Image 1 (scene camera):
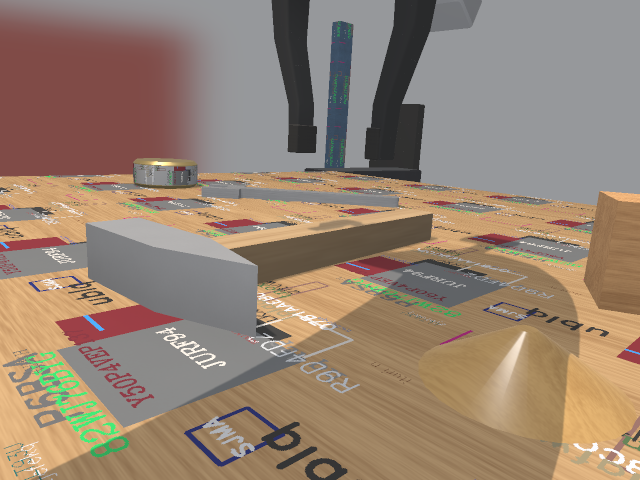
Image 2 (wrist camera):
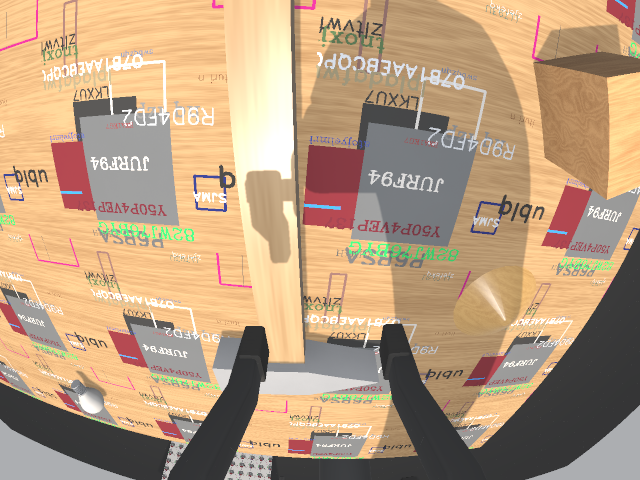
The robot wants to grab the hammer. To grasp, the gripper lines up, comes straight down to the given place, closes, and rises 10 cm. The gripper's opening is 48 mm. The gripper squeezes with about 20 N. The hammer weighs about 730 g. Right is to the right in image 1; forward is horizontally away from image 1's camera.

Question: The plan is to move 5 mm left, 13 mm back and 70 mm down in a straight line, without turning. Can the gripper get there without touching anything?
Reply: No
